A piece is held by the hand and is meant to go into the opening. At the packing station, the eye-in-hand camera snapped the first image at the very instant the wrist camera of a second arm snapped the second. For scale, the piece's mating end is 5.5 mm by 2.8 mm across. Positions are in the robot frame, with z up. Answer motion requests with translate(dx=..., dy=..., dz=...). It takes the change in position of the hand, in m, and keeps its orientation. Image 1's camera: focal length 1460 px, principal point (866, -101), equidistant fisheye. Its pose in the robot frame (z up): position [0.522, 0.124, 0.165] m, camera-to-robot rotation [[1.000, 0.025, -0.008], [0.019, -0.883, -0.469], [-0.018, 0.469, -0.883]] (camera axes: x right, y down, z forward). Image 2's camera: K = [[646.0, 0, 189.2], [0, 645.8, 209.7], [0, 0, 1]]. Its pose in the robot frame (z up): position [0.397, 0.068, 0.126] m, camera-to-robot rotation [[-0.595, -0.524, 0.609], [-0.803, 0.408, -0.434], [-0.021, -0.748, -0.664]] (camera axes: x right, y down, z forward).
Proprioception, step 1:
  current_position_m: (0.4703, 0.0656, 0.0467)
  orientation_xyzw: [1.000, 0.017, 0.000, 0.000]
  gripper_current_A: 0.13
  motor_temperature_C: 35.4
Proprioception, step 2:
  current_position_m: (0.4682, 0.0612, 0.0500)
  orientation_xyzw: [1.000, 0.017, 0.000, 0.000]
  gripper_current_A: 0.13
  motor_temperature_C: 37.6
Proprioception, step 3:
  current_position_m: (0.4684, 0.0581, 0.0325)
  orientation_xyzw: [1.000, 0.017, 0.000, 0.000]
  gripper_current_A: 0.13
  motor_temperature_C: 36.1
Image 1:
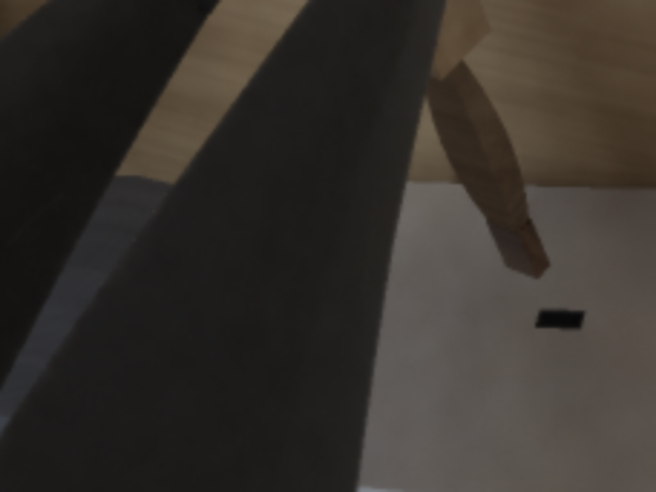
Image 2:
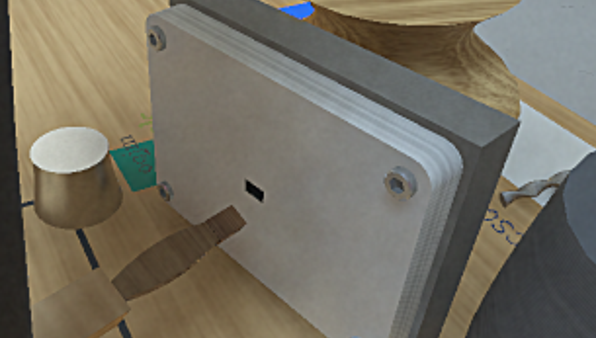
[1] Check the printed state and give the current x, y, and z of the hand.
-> (0.4684, 0.0581, 0.0325)

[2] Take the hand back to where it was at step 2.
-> translate(dx=-0.0002, dy=0.0031, dz=0.0175)
